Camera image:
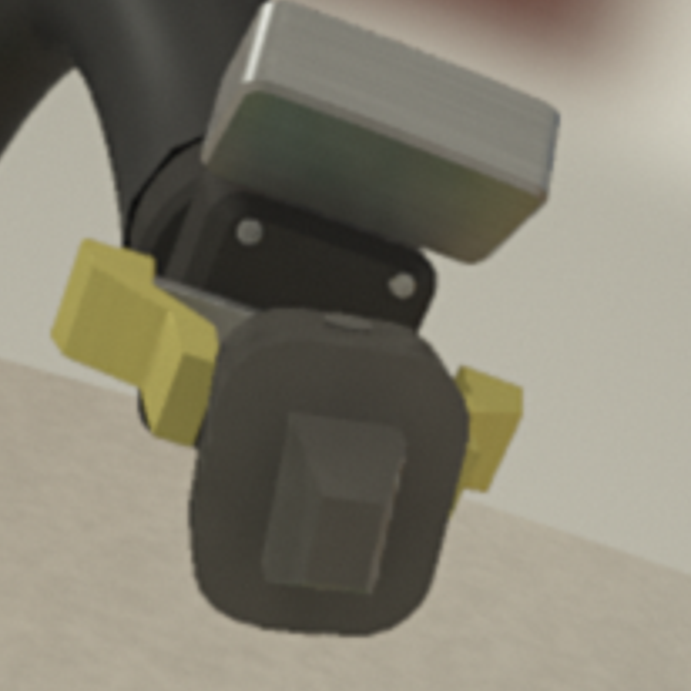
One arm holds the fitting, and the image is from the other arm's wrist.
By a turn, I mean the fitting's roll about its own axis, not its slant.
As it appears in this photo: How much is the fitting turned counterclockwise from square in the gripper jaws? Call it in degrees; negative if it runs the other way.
+11
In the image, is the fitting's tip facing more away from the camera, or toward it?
Toward
